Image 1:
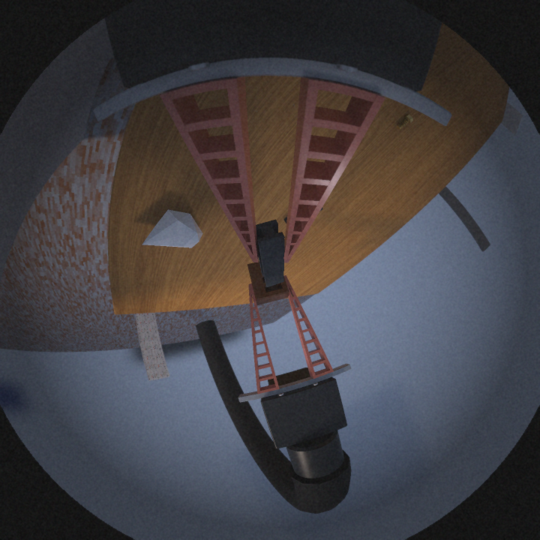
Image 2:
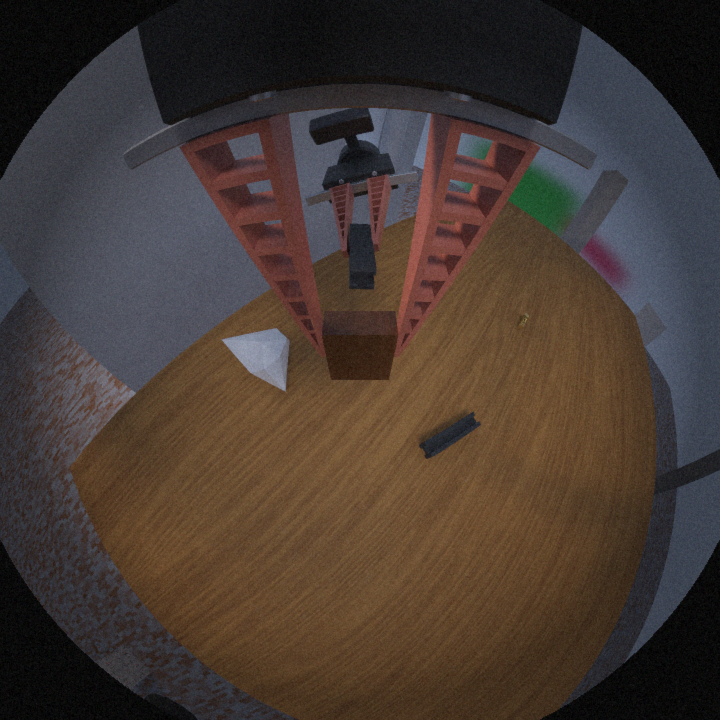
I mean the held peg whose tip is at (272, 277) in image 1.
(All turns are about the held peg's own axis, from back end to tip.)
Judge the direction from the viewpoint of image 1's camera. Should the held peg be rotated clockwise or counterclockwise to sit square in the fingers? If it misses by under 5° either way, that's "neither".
Clockwise
